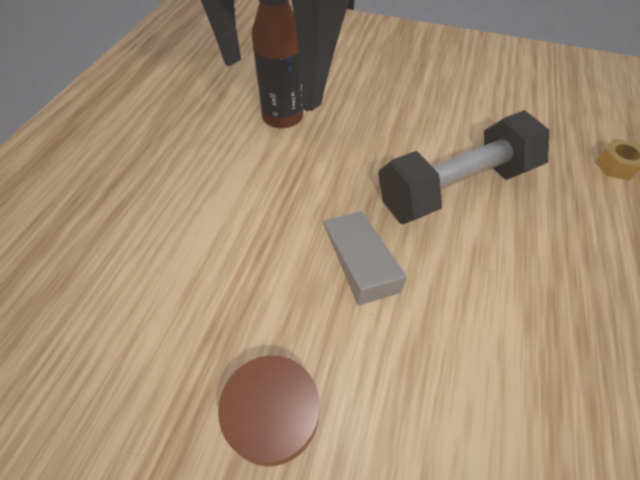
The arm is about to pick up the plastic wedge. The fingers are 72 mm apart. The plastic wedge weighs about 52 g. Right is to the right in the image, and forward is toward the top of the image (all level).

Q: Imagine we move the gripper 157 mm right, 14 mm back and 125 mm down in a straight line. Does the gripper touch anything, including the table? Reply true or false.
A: true
